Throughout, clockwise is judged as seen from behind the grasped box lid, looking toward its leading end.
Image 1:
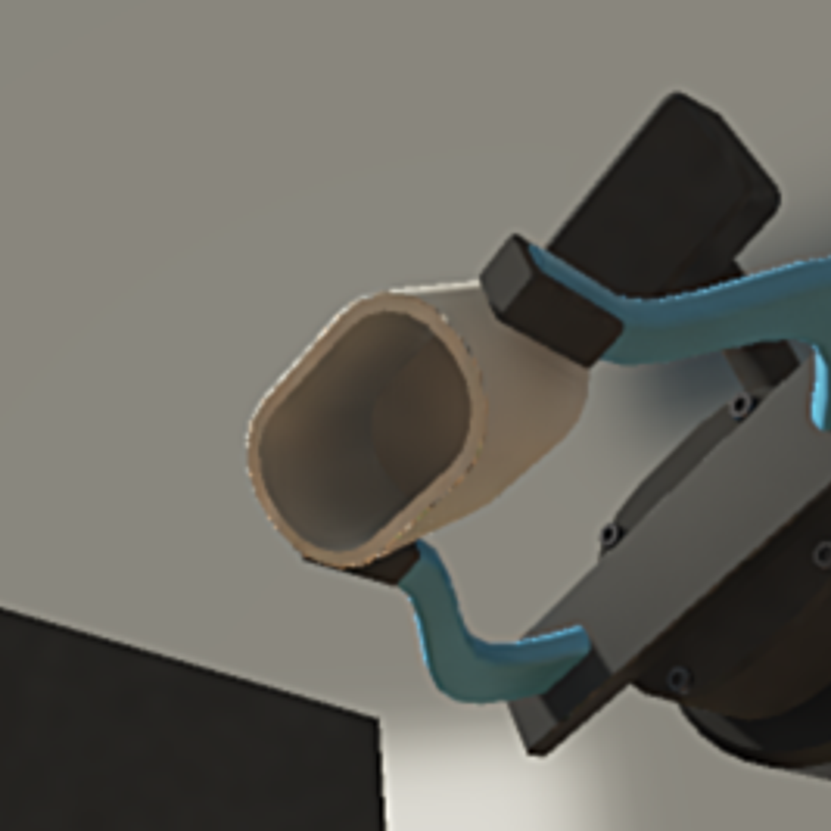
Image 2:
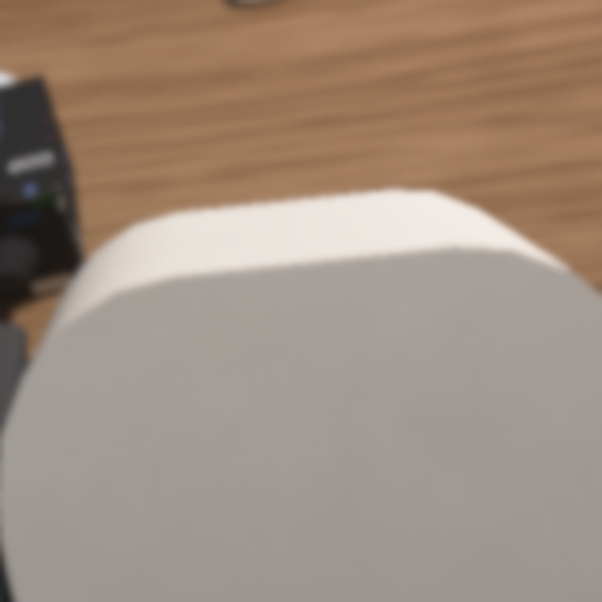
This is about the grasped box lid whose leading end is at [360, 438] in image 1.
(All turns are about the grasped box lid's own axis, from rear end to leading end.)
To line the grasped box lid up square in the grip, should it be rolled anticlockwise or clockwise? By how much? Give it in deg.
clockwise, 6.1°
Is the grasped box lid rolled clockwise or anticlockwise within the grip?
anticlockwise
